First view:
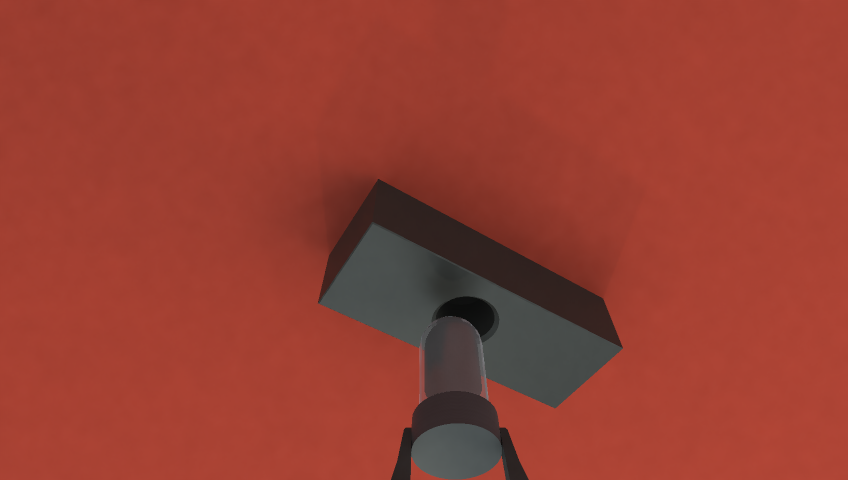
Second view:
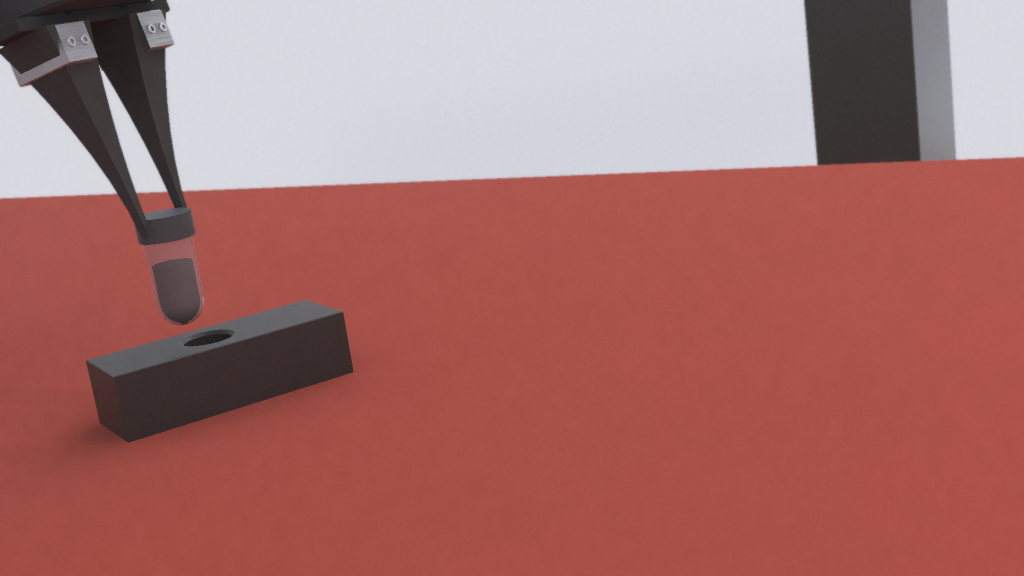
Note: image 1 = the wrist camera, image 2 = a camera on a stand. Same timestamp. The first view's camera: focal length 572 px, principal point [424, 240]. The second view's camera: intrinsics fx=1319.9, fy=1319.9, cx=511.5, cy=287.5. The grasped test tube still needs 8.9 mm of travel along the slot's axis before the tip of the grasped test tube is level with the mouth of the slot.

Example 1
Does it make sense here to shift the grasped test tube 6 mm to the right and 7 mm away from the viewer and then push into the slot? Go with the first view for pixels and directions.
Yes. It's already straight, so go ahead.
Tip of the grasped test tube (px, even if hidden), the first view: [449, 326]
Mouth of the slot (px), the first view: [465, 322]
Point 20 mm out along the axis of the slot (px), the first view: [468, 361]
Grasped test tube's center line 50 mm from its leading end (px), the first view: [456, 447]
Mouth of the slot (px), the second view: [207, 337]
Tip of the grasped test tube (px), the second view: [184, 323]
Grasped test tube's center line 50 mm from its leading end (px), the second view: [162, 217]
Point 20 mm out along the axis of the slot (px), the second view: [199, 296]
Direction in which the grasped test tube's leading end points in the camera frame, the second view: [0.14, 0.96, 0.24]
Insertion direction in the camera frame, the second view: [0.14, 0.96, 0.24]
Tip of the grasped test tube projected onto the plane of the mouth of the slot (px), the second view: [188, 342]
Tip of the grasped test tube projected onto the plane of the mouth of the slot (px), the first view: [448, 309]
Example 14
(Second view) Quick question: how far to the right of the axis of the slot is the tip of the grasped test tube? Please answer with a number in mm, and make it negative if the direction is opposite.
-9
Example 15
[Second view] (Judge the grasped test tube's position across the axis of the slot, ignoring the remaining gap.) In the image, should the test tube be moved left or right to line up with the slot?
Right
